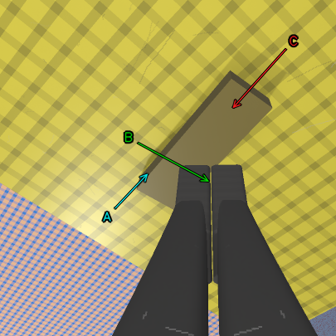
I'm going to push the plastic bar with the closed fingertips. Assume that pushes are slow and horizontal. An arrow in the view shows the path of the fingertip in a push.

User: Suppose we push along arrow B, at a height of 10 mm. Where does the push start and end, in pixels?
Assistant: From (138, 143) to (208, 180)

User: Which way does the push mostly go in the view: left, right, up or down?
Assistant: right

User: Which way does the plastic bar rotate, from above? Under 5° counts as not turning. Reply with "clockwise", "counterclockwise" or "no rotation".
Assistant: counterclockwise
